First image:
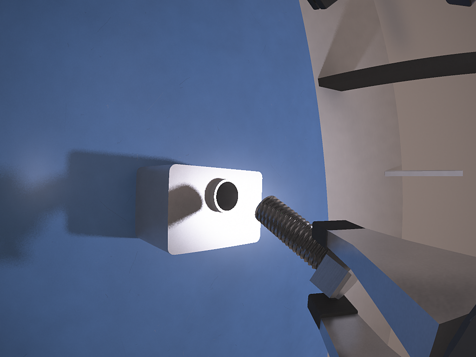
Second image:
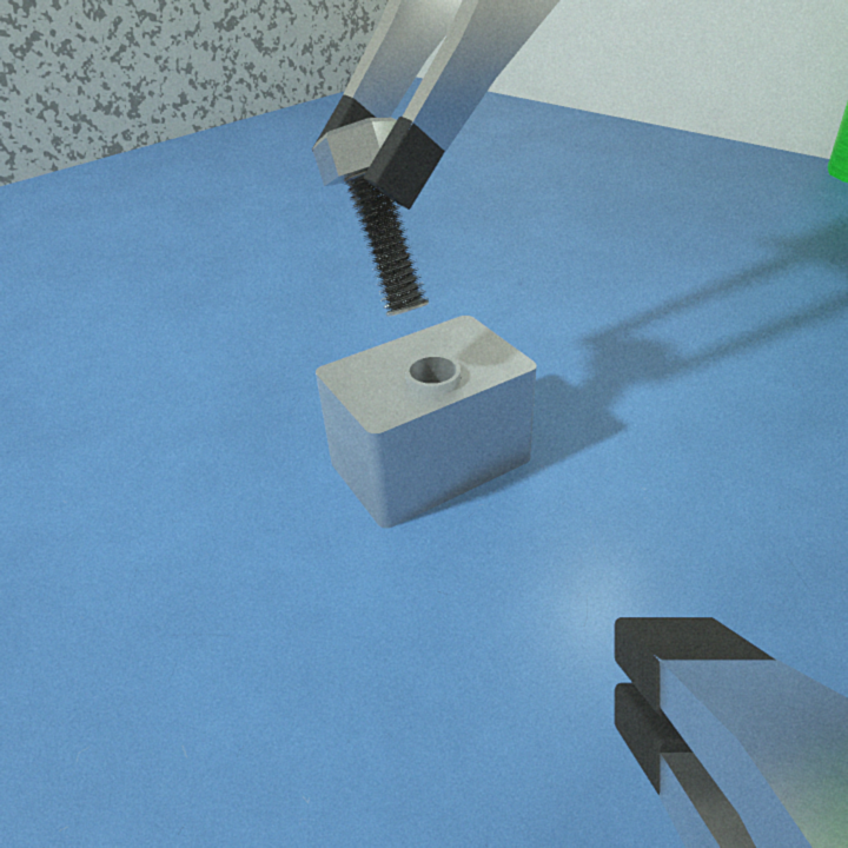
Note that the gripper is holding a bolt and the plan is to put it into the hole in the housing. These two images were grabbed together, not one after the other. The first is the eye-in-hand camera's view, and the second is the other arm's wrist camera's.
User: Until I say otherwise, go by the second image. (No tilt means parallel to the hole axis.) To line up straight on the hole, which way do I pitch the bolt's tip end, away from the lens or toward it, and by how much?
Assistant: Away from the lens, 25°
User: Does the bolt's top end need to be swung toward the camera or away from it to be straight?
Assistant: The top end needs to be swung toward the camera.
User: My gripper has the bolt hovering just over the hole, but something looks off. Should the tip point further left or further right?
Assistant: Further left.
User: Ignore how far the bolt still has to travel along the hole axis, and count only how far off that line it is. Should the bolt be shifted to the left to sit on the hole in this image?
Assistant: No
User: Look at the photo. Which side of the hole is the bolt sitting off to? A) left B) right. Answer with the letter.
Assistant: A
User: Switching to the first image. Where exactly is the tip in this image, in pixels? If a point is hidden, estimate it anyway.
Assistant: [265, 207]
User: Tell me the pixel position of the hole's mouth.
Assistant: [227, 196]
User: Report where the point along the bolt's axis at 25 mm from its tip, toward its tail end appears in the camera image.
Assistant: [292, 229]
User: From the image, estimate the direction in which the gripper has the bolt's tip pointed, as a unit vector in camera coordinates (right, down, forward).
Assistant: [-0.60, -0.47, 0.65]
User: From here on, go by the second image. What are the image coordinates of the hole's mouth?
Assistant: [432, 369]
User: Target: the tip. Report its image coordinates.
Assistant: [407, 309]
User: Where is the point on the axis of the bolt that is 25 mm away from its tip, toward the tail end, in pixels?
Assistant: [390, 250]
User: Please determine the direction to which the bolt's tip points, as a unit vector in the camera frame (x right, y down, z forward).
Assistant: [0.29, 0.93, 0.24]
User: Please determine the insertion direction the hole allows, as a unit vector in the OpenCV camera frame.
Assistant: [0.05, 0.78, 0.63]
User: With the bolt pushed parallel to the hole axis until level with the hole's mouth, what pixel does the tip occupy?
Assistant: [411, 368]
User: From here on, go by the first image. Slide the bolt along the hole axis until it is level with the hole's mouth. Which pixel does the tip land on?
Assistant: [234, 204]
